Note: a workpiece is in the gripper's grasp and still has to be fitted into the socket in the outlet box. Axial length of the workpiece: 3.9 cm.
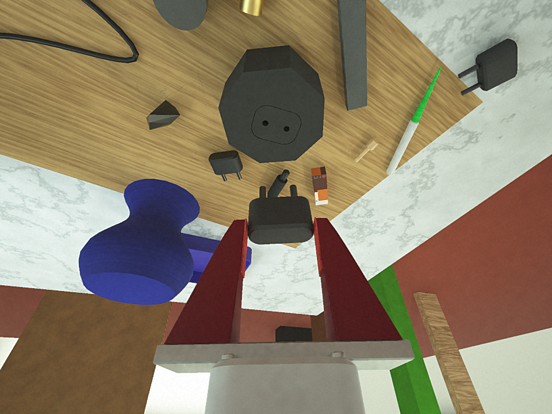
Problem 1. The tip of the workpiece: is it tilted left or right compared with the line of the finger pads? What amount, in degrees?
Left, 2 degrees
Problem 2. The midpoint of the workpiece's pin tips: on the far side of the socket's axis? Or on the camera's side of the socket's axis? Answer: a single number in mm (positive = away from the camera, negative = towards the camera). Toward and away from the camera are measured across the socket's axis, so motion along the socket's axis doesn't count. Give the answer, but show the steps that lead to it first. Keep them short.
Tip at [277, 187], socket at [276, 126]
Gap along the axis ≈ 80.5 mm
Pushed straight in, it lands at [276, 118]
Its miss has a component of 8.1 px towards the camera
Scale that way ≈ 1.07 px/mm
Offset = 8.1 / 1.07 = 7.6 mm
=> -7.6
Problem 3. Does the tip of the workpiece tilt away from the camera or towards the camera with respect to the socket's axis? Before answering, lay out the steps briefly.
If it were straight, the workpiece would be seen about 46° from end-on
It's seen about 41° from end-on
Its rear end leans 46 - 41 = 5° towards the camera, so its tip points away from the camera
=> Away
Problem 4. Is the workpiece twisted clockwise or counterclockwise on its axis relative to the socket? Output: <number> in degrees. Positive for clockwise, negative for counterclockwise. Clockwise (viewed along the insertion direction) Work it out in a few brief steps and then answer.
Across its tip, its midline runs from [259, 188] to [296, 186]
Matched to the socket, that would run from [259, 183] to [295, 190]
So it's rolled about 18° counterclockwise
=> -18
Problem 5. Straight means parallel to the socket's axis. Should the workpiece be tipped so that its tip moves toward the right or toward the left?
Its tip should move toward the right.
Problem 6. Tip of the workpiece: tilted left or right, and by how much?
Left by 2°
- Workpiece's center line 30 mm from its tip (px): [280, 223]
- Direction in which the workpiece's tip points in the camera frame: [-0.05, -0.71, 0.70]
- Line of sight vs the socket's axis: 32 degrees
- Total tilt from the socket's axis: 5 degrees
